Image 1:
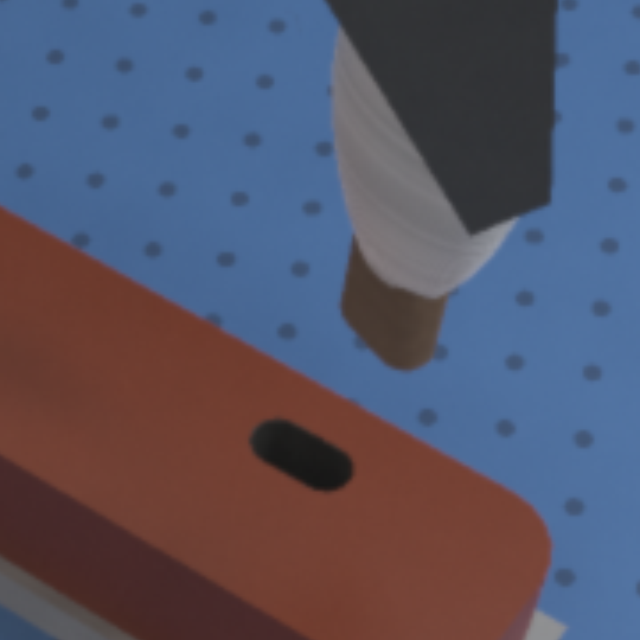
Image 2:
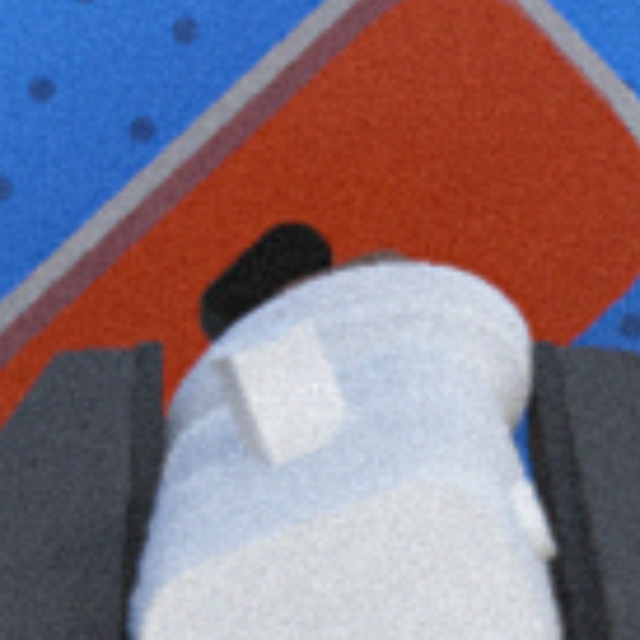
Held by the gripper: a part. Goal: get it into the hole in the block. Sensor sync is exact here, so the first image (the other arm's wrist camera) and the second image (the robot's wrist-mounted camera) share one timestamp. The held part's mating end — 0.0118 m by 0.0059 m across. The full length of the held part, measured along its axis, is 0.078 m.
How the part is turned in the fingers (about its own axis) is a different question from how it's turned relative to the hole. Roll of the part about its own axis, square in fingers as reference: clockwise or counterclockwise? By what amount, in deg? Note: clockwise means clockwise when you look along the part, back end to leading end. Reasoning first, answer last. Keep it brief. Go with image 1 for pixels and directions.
Across its leading end, its midline runs from (353, 295) to (419, 367)
Square in the fingers, that would run from (371, 290) to (401, 373)
So it's rolled about 21° counterclockwise
Answer: 21 degrees counterclockwise
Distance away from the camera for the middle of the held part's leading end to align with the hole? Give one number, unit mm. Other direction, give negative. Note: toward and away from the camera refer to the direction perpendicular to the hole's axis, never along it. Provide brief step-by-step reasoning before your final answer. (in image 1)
Image 1: leading end at (386, 331), hole at (301, 454)
Image 2: leading end at (345, 304), hole at (265, 287)
Let g be the gap along the axis, d the offset away from image 1's camera, and s the offset to the right in image 1
s ≈ 6.5 mm
In image 1 it looks 13.3 mm out along the axis: 0.62 g + 0.78 d - 0.02 s = 13.3
In image 2 it looks 5.8 mm across the axis (right is positive): -0.94 d + 0.35 s = 5.8
Solving: g = 26.4 mm, d = -3.8 mm
Answer: 3.8
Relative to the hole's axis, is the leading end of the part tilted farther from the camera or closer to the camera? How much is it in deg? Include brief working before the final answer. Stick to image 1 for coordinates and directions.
If it were straight, the part would be seen about 42° from end-on
It's seen about 44° from end-on
Its back end leans 44 - 42 = 2° farther from the camera, so its leading end points closer to the camera
Answer: 2 degrees closer
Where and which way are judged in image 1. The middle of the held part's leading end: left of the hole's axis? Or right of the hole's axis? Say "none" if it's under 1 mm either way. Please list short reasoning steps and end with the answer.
Leading end at (386, 331), hole at (301, 454)
Gap along the axis ≈ 26.3 mm
Pushed straight in, it lands at (355, 490)
Its miss has a component of 59.0 px right
Scale that way ≈ 9.04 px/mm
Offset = 59.0 / 9.04 = 6.5 mm
Answer: Right
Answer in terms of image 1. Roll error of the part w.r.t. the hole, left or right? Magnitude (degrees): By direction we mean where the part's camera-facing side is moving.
21 degrees left
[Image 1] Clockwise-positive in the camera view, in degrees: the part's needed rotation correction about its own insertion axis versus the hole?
-21°
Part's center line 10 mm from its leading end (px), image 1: (401, 259)
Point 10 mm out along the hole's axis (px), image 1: (310, 397)
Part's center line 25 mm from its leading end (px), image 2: (345, 383)
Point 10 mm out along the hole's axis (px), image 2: (265, 316)
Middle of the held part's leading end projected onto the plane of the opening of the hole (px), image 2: (338, 230)
